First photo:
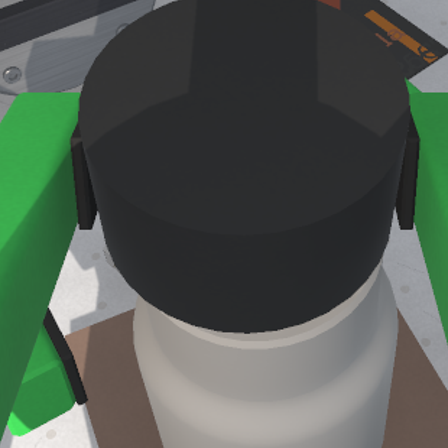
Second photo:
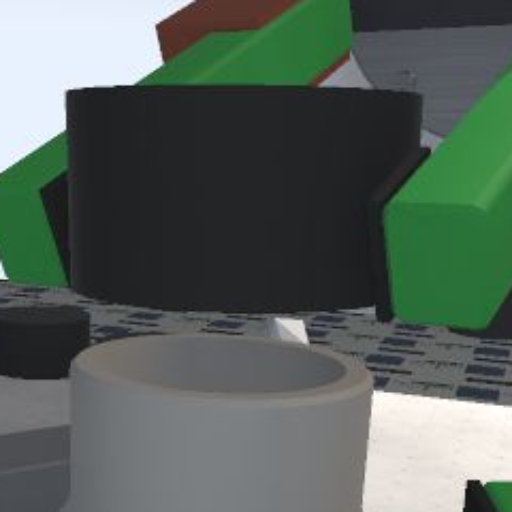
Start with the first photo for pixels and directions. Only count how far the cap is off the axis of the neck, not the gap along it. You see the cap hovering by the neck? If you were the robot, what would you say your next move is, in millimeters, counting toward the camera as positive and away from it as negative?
-1.5 mm

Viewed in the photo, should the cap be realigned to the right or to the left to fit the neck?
Right

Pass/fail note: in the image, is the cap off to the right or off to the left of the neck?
Off to the left

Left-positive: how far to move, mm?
-1.4 mm

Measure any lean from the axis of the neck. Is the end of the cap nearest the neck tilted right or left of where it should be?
left

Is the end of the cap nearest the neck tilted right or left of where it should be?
left
